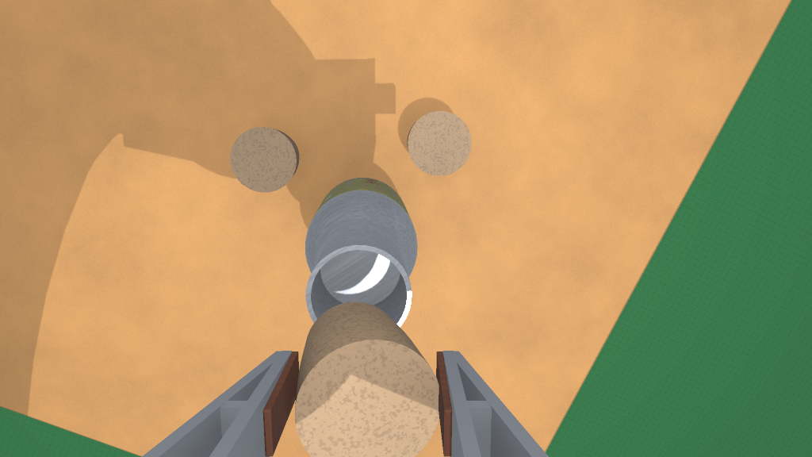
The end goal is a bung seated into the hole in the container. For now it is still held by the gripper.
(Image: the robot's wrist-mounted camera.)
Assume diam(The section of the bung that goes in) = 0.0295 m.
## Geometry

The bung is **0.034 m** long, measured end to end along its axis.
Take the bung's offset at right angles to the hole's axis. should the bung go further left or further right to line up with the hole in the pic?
further right
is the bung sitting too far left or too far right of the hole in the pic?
too far left
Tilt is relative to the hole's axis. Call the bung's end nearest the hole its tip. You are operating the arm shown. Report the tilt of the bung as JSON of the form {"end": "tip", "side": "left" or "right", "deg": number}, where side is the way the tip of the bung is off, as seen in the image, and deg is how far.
{"end": "tip", "side": "left", "deg": 7}
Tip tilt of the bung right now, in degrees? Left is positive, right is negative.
+7°
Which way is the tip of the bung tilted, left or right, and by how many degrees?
Left, 7 degrees
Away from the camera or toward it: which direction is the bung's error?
Away from the camera.
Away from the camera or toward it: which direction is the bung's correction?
Toward the camera.
